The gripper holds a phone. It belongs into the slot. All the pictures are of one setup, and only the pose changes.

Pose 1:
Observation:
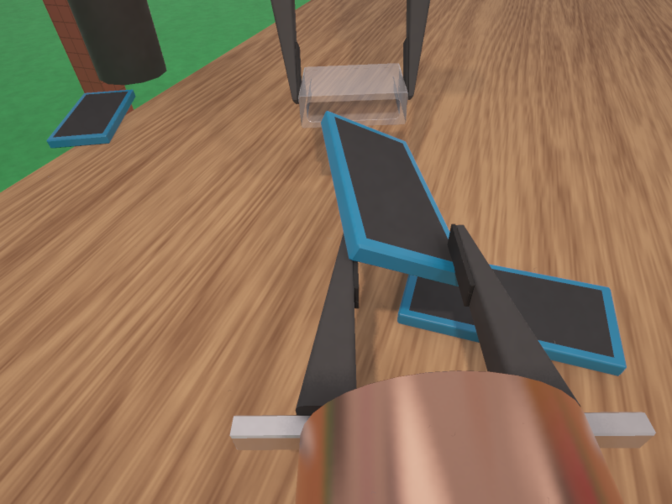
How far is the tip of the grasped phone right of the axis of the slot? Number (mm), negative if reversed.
6
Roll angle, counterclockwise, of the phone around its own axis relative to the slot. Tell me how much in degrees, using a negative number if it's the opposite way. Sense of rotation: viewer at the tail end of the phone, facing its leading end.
-28
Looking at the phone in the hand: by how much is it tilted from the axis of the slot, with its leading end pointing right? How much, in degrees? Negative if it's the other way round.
-8

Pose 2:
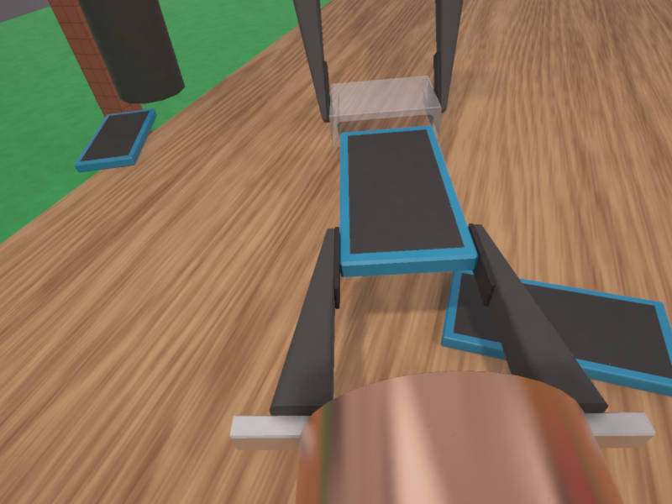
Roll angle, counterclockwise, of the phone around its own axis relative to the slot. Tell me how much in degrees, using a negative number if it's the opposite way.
0
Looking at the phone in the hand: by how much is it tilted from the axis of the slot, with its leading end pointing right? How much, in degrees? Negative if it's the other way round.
0

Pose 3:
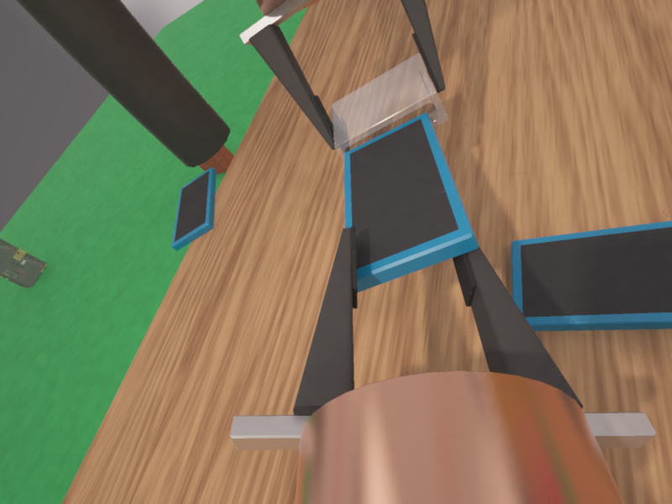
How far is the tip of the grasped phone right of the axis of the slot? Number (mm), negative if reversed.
-3
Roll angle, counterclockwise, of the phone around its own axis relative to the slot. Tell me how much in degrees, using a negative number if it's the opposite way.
-2
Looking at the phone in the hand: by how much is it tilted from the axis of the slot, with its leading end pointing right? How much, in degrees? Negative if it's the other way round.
1

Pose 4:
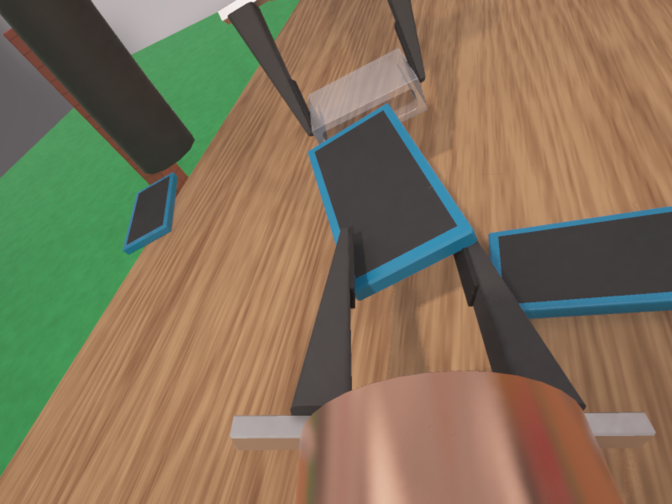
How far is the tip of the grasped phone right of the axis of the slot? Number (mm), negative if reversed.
-12
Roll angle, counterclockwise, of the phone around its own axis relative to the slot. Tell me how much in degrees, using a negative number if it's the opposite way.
3
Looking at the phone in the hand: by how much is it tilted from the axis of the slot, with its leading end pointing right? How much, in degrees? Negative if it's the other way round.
-6

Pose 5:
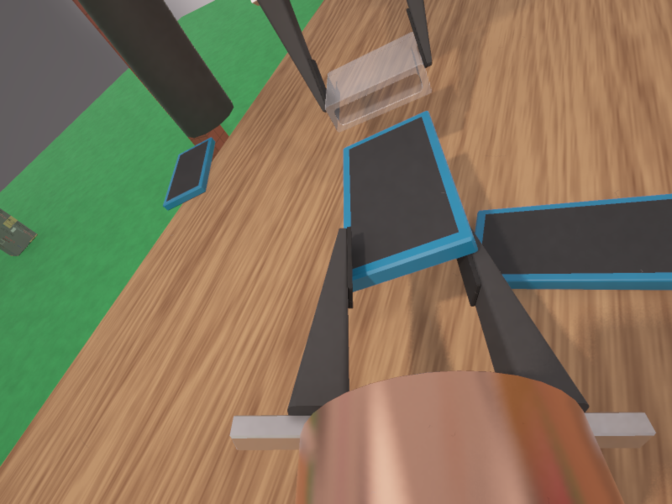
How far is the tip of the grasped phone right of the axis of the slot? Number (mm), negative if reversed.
3
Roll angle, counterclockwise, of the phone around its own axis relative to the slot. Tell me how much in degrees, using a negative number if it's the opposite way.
1
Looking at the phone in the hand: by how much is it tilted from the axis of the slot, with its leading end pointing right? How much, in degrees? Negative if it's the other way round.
-1
